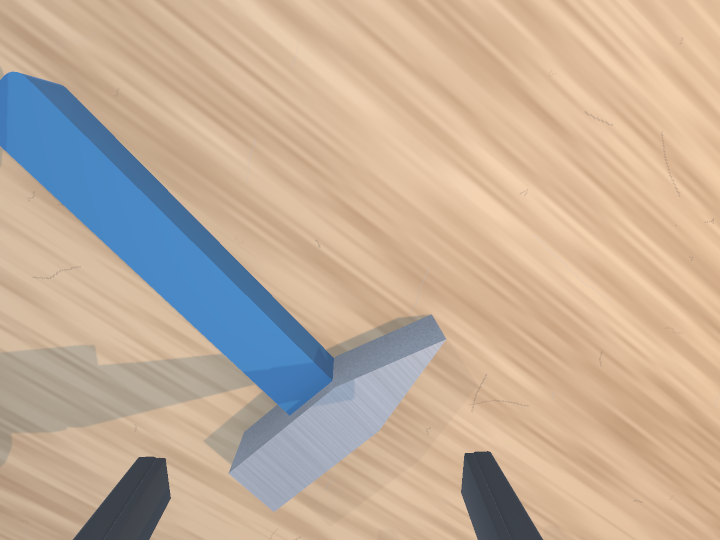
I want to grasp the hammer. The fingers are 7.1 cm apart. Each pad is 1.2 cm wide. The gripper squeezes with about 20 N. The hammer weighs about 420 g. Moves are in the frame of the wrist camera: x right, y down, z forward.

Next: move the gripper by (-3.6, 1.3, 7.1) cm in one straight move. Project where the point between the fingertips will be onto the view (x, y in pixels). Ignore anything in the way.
(249, 420)

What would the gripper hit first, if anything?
The hammer
